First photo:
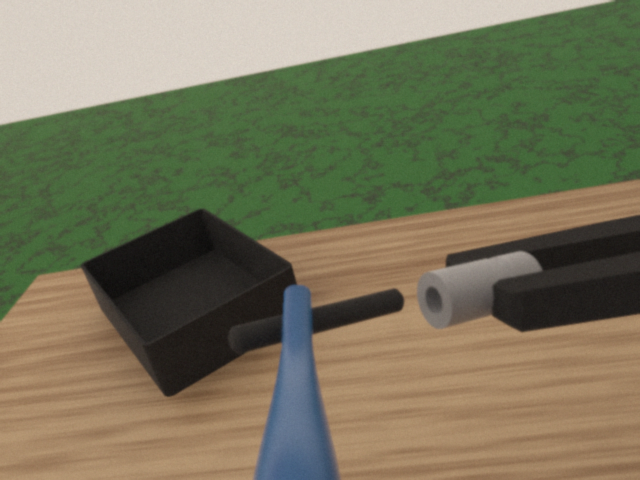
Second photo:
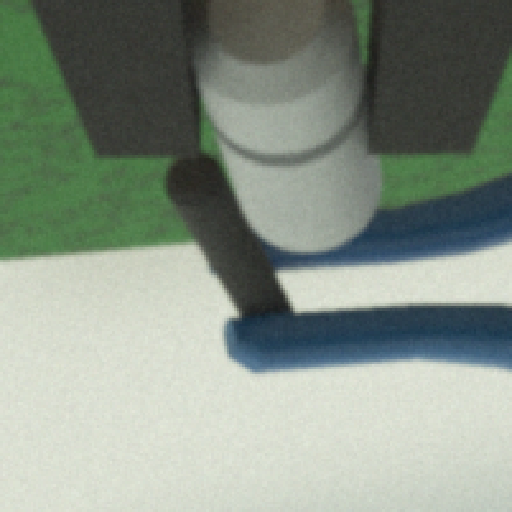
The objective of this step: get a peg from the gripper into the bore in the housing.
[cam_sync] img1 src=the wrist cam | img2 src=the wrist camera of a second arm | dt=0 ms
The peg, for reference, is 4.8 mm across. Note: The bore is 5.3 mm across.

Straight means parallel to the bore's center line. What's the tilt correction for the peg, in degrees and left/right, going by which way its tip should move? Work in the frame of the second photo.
4° right
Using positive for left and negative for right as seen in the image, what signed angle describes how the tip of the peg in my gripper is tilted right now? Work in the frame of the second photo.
4°
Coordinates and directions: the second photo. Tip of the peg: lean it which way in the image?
Right
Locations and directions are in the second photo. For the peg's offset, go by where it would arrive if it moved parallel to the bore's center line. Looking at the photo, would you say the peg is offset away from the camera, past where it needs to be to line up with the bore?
Yes
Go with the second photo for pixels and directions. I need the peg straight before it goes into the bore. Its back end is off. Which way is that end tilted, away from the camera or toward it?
Toward the camera.
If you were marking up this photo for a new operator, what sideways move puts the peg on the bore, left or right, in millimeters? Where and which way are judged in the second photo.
Right, 8.4 mm
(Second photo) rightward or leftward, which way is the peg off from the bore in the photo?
leftward
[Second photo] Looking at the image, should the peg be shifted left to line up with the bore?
No
